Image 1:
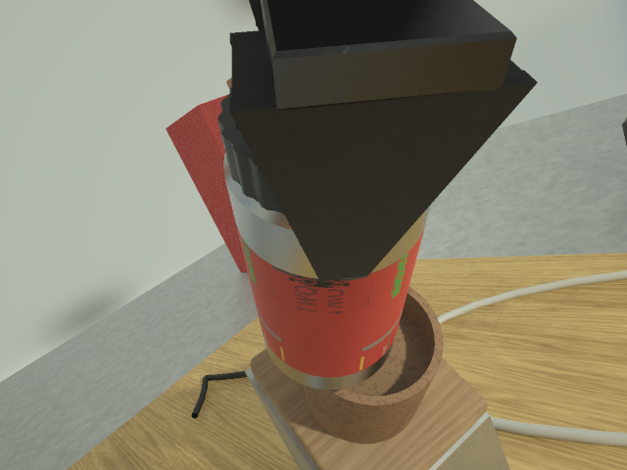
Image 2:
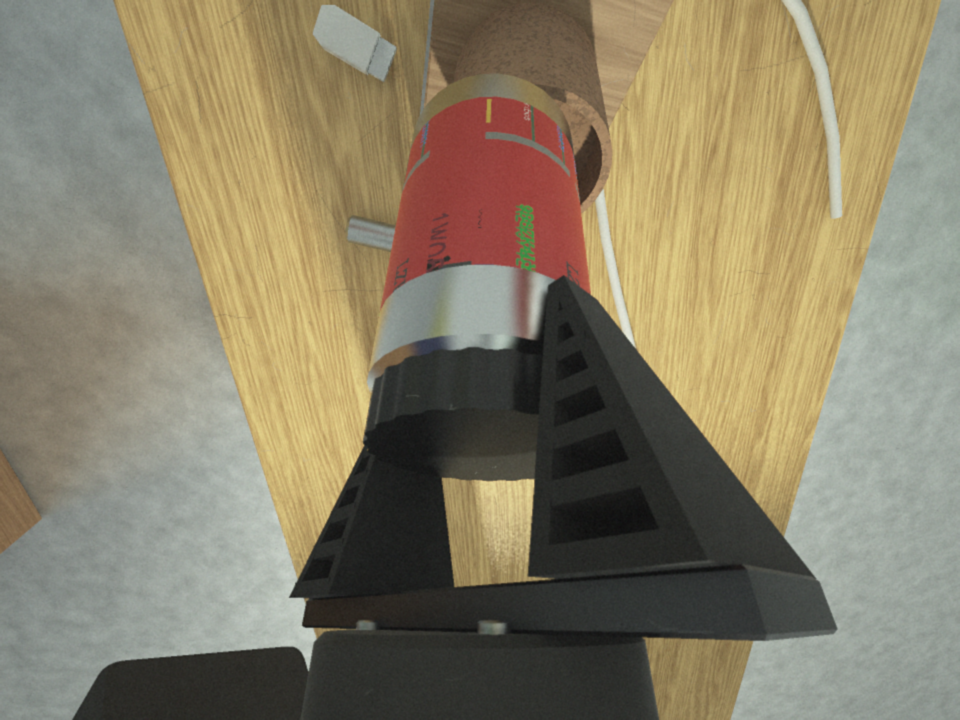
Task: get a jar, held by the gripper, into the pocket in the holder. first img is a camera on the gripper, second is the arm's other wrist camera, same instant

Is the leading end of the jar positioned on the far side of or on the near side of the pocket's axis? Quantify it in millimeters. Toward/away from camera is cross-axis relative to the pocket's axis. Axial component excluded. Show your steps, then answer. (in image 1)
Image 1: leading end at (328, 327), pocket at (369, 332)
Image 2: leading end at (491, 156), pocket at (526, 172)
Let g be the gap along the axis, d the offset away from image 1's camera, and s the offset to the right in image 1
s ≈ -17.8 mm
In image 1 it looks -1.5 mm out along the axis: 0.47 g + 0.88 d + 0.09 s = -1.5
In image 2 it looks -5.9 mm out along the axis: 0.6 g - 0.34 d + 0.72 s = -5.9
Solving: g = 8.9 mm, d = -4.6 mm
Answer: 4.6 mm to the near side

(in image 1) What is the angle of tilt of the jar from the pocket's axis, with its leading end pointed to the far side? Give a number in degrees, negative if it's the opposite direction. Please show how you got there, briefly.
Leading end at (328, 327)
30 mm back along its center line: (329, 287)
If it were straight, that would be at (329, 288)
The difference has a component of 0.4 px to the far side
At about 2.29 px/mm, that's 0.4 / 2.29 = 0.2 mm
Its rear end leans asin(0.2 / 30) = 0° that way
Answer: 0
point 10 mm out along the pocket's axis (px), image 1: (371, 321)
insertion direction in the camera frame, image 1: [0.02, 0.64, 0.77]
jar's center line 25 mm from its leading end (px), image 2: (489, 205)
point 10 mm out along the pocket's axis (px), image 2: (526, 189)
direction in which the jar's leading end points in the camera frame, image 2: [0.03, -0.87, 0.49]
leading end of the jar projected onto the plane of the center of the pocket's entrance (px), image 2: (492, 140)
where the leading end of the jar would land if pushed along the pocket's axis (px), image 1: (328, 337)

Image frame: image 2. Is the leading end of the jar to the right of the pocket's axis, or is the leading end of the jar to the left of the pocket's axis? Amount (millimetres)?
12.7 mm left

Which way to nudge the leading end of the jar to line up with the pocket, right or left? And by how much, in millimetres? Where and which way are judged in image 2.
12.7 mm right
